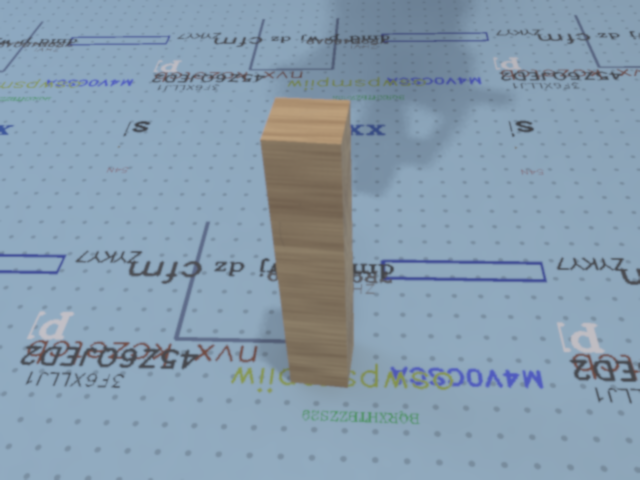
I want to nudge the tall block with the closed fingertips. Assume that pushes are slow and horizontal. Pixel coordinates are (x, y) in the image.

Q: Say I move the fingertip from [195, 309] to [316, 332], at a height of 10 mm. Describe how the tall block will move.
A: It slides, and turns clockwise by about 45° (seen from above).

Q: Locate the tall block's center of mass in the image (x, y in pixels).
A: [316, 261]
